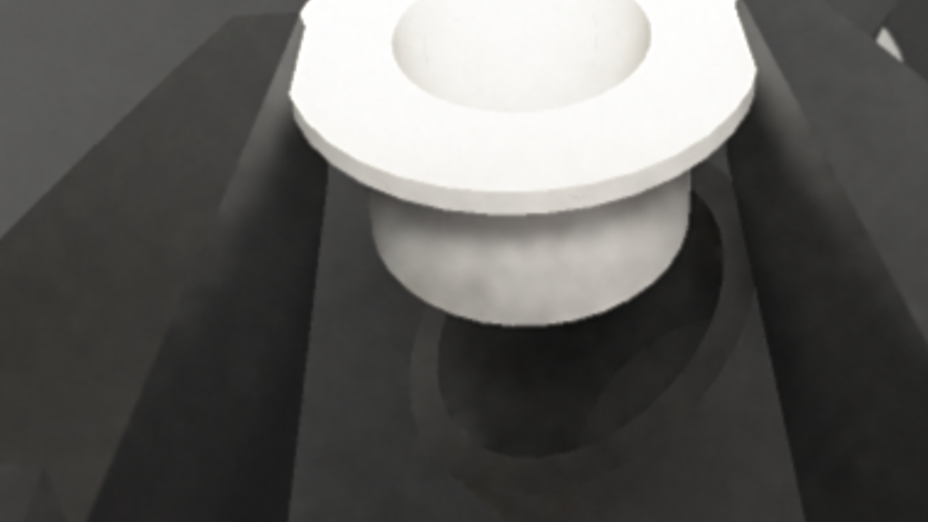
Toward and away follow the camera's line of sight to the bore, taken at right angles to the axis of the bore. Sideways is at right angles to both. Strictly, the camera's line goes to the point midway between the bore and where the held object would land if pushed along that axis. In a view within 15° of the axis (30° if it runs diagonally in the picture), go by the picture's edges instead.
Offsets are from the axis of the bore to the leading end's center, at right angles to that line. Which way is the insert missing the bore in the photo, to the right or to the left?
It's missing it to the right.
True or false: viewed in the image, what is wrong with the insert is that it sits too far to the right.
True
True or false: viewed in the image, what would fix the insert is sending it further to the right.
False
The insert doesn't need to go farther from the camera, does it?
Yes, it does.
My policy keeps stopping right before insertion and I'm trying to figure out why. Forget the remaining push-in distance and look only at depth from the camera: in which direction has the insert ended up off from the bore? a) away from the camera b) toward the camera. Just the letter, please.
b
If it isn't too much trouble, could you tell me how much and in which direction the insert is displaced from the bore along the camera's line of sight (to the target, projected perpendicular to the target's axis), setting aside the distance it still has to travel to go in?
2 mm toward the camera
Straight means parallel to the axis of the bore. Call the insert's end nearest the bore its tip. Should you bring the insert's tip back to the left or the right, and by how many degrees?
The right, 26.8°
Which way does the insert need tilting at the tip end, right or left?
Right
